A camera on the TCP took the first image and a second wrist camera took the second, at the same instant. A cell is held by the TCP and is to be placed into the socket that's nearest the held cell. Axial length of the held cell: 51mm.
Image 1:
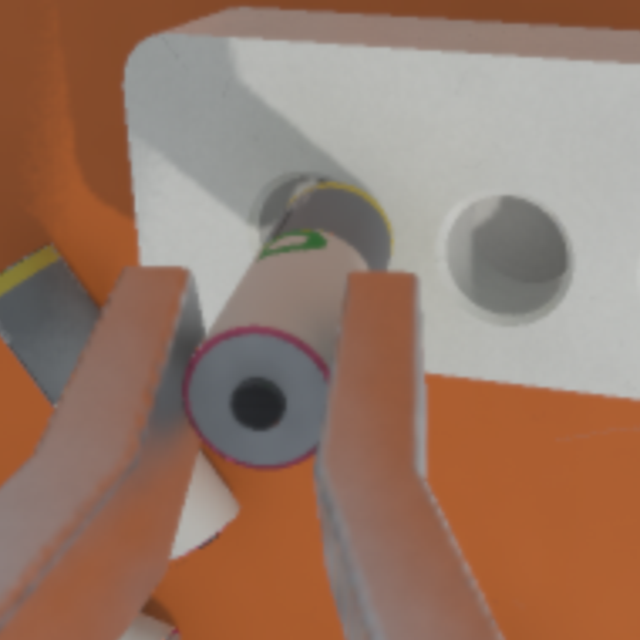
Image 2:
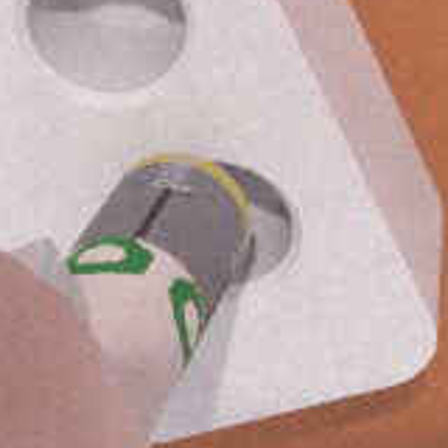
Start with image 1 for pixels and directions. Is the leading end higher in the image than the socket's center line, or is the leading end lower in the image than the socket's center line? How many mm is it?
1.3 mm higher
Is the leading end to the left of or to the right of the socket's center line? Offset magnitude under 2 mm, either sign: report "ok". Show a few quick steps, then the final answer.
Leading end at (336, 238), socket at (311, 239)
Gap along the axis ≈ 2.6 mm
Pushed straight in, it lands at (343, 232)
Its miss has a component of 32.6 px to the right
Scale that way ≈ 7.49 px/mm
Offset = 32.6 / 7.49 = 4.4 mm
Final answer: right
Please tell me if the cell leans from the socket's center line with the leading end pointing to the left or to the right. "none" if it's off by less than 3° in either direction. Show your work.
Leading end at (336, 238)
50 mm back along its center line: (259, 401)
If it were straight, that would be at (143, 398)
The difference has a component of 111.2 px to the right
At about 10.13 px/mm, that's 111.2 / 10.13 = 11.0 mm
Its rear end leans asin(11.0 / 50) = 13° that way, so its leading end points to the left
Final answer: left
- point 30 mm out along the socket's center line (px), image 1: (208, 321)
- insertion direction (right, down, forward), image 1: [0.27, -0.43, 0.86]
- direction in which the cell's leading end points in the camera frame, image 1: [0.05, -0.43, 0.90]
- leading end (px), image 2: (181, 218)
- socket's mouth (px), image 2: (215, 232)
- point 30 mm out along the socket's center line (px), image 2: (171, 432)
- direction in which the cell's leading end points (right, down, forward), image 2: [0.32, -0.45, 0.84]
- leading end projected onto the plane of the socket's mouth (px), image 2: (185, 203)
